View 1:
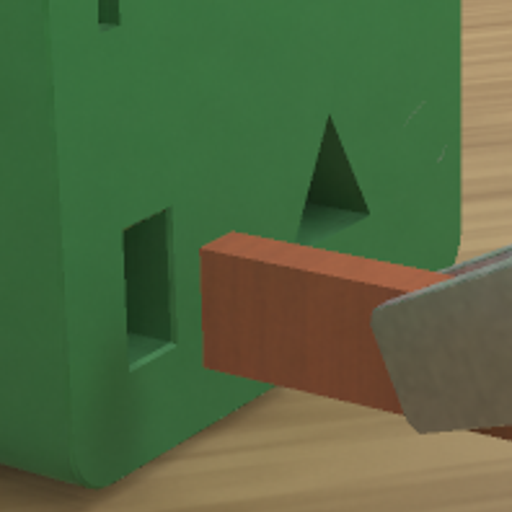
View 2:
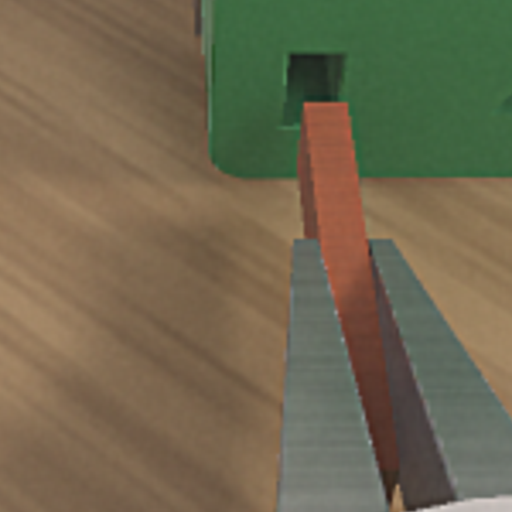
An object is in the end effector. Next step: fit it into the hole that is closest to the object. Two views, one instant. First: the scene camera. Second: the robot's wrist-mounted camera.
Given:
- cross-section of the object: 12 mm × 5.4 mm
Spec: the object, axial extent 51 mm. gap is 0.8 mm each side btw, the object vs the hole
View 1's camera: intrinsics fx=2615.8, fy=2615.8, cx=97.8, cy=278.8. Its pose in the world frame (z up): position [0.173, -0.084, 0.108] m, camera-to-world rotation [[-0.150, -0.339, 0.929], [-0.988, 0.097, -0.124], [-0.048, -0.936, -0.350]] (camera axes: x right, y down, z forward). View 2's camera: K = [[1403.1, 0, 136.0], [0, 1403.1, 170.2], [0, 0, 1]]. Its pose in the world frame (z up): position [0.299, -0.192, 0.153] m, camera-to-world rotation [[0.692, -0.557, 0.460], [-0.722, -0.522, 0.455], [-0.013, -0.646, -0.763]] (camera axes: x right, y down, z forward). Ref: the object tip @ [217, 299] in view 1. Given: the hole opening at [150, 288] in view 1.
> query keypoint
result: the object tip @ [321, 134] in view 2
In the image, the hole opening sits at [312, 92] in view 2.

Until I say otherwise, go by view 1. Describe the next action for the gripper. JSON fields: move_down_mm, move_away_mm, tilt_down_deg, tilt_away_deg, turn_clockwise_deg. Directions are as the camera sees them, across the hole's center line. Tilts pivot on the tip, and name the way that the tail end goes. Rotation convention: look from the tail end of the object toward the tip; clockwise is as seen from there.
{"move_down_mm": 0.4, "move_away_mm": -0.3, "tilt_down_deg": 0, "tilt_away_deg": -1, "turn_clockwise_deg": 0}

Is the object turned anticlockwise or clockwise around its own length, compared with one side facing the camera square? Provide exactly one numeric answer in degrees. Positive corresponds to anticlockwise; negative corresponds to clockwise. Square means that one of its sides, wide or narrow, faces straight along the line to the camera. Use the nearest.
25
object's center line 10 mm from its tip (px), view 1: [307, 319]
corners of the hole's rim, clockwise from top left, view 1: [125, 232], [169, 211], [174, 343], [131, 366]
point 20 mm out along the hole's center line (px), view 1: [326, 328]
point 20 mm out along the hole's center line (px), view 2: [325, 211]
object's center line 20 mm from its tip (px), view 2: [337, 260]
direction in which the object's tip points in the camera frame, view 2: [-0.01, -0.76, 0.65]
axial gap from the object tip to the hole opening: 7.6 mm
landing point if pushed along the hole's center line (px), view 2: [316, 91]
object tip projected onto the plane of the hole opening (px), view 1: [153, 285]
